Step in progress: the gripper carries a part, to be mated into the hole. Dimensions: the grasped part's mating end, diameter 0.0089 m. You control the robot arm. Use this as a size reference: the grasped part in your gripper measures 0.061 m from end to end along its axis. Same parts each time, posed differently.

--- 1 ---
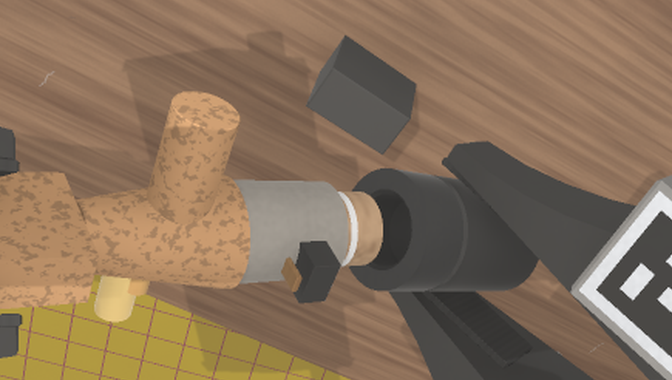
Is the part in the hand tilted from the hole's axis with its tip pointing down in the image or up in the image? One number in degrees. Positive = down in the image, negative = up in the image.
-5
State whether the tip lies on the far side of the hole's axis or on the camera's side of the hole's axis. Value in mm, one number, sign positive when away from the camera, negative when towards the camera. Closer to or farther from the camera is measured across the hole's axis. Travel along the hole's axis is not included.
0.0
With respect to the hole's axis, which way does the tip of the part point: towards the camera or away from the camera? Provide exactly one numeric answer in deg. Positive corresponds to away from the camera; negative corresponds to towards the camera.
-10
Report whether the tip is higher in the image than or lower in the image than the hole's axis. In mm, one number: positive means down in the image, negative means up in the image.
0.0

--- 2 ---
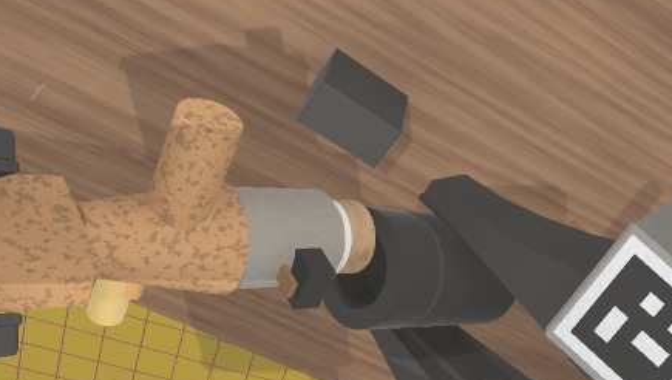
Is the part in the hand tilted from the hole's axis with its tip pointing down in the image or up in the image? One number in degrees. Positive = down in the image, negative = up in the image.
-4
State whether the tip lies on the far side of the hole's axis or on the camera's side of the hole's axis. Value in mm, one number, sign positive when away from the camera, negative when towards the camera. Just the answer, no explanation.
-0.1
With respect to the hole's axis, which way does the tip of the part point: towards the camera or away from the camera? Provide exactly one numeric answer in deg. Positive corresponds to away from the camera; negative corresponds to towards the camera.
-7
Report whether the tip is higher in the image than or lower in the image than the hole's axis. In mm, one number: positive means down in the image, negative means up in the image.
-3.8

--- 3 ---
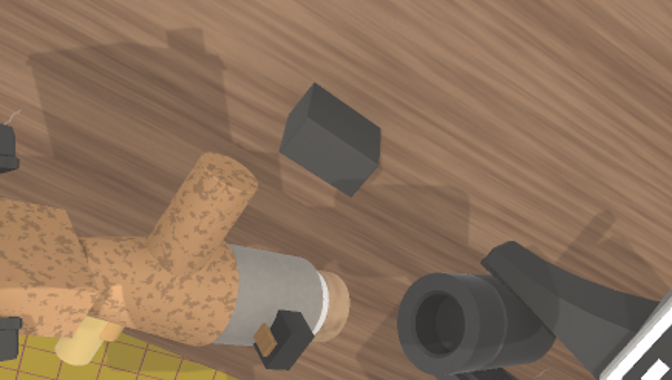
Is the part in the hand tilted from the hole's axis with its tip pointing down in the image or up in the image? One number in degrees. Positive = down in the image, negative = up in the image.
7
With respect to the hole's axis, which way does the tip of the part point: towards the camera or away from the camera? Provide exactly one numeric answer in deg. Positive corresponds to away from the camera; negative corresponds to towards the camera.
-5
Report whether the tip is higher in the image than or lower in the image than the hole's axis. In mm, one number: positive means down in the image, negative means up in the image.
-2.8

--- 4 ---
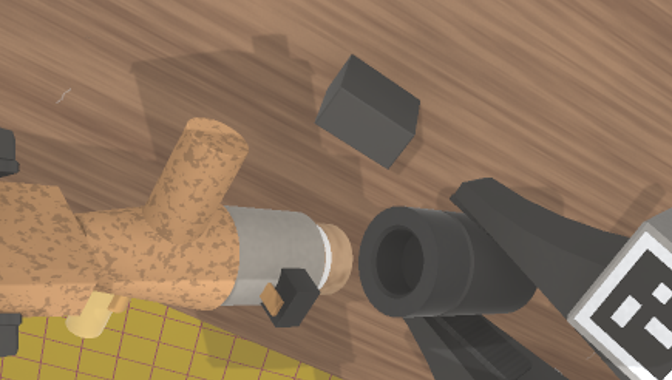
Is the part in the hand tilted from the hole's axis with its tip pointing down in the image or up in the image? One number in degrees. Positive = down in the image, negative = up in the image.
0
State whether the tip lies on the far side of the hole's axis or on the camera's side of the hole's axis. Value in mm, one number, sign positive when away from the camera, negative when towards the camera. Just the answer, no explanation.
0.0
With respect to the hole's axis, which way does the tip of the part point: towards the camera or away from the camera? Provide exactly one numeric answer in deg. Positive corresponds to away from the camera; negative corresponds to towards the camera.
0
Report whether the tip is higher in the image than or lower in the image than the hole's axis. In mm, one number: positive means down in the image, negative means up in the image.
0.0
